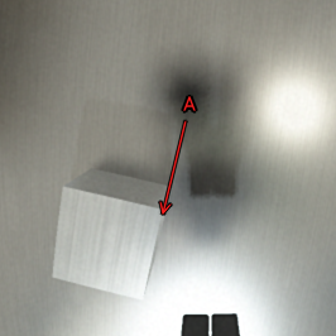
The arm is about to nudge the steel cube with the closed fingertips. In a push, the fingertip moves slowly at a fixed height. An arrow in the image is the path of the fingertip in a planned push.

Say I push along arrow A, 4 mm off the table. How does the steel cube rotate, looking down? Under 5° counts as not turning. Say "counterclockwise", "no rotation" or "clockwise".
clockwise
